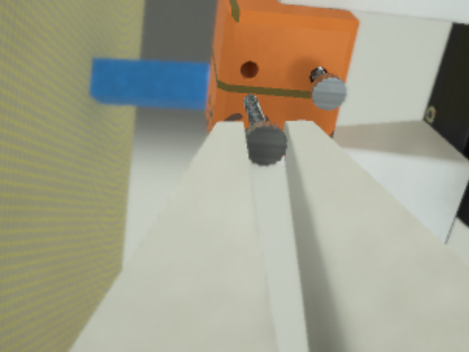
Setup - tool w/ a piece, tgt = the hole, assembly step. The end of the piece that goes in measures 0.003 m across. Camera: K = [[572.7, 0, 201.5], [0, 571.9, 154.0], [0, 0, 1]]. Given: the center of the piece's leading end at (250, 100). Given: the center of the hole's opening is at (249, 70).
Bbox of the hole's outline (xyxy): [240, 61, 258, 78]
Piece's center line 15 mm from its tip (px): (257, 122)
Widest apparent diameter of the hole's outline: 18 px
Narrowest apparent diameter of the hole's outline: 17 px
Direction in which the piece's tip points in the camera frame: [-0.01, -0.36, 0.93]
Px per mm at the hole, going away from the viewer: 4.4
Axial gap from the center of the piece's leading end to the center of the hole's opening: 7.0 mm
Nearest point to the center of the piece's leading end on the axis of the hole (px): (253, 82)
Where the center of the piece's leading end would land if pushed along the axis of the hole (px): (247, 88)

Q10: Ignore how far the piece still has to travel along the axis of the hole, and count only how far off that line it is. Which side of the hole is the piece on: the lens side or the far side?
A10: the far side

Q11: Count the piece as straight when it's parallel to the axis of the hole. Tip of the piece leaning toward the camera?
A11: No

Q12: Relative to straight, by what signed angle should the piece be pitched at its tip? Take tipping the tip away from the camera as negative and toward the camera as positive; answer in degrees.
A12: +8°
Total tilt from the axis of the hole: 8°
